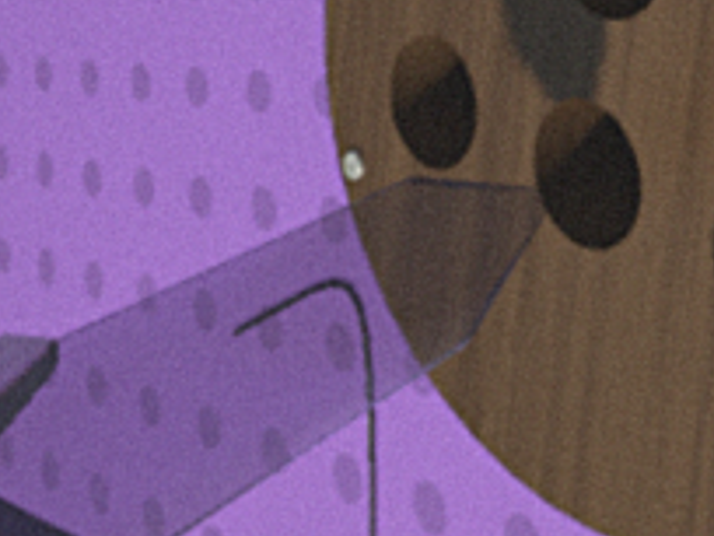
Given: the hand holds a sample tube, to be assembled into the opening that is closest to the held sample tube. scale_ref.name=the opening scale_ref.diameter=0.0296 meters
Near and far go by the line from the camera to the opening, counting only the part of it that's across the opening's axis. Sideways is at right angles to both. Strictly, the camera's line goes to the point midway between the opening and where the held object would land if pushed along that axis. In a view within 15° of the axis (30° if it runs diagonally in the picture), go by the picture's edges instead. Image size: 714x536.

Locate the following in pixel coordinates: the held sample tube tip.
[531, 206]
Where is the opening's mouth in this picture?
[585, 173]
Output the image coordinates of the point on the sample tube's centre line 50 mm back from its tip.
[293, 338]
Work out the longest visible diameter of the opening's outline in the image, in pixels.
155 px
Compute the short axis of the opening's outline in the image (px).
104 px
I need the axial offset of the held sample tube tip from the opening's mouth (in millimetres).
17.8 mm
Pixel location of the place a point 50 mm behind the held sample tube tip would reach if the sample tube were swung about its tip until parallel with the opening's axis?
[286, 342]
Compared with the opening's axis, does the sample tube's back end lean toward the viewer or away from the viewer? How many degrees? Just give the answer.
toward, 2°
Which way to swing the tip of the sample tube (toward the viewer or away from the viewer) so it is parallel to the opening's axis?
toward
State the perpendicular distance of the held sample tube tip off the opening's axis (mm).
2.6 mm
